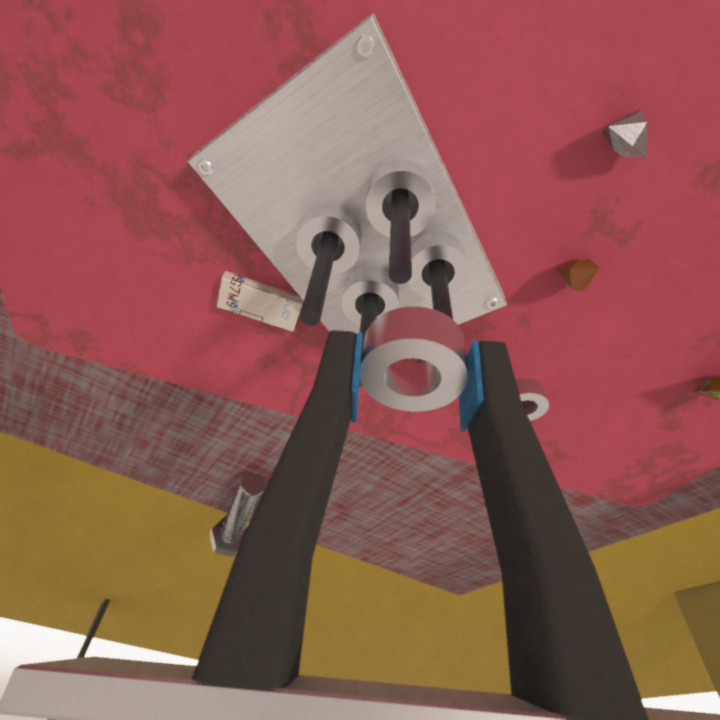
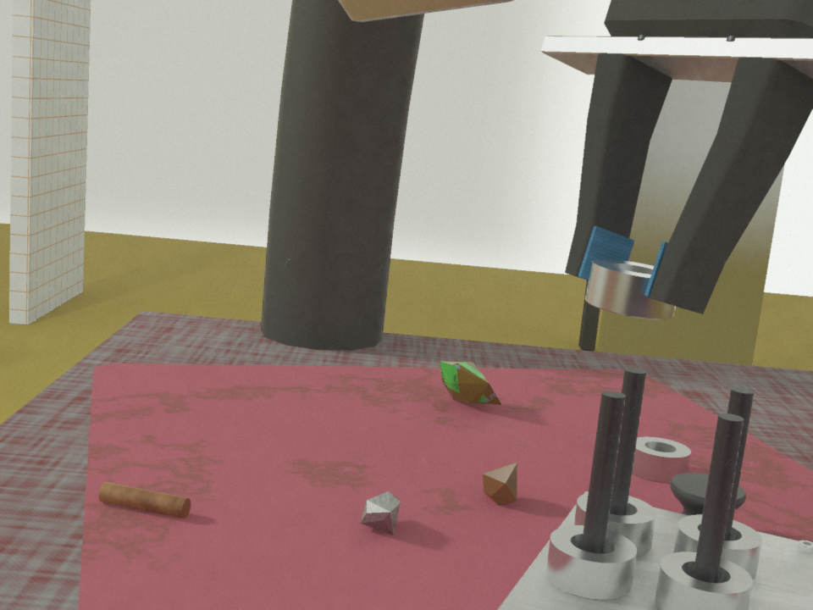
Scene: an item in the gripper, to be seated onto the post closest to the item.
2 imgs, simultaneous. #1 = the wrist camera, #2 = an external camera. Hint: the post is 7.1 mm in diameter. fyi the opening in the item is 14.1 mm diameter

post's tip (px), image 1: (400, 274)
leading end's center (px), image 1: (413, 344)
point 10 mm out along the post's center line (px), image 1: (400, 292)
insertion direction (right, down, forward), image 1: [0.07, -0.68, 0.73]
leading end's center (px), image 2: (629, 308)
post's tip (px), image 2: (613, 394)
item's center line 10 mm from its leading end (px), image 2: (635, 275)
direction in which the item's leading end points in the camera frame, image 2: [-0.15, 0.97, 0.22]
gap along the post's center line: 25 mm
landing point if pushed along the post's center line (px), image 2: (618, 388)
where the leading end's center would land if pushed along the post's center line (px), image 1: (411, 291)
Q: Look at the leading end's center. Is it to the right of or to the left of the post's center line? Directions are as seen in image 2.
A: right
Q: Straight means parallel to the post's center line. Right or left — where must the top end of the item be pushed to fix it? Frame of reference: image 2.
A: It must be pushed to the left.
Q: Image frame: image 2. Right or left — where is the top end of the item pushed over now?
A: It is pushed over to the right.
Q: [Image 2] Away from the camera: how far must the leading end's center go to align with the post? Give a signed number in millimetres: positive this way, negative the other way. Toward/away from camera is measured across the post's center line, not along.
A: -7
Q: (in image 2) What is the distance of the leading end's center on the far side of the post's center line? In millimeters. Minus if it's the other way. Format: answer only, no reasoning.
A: 7
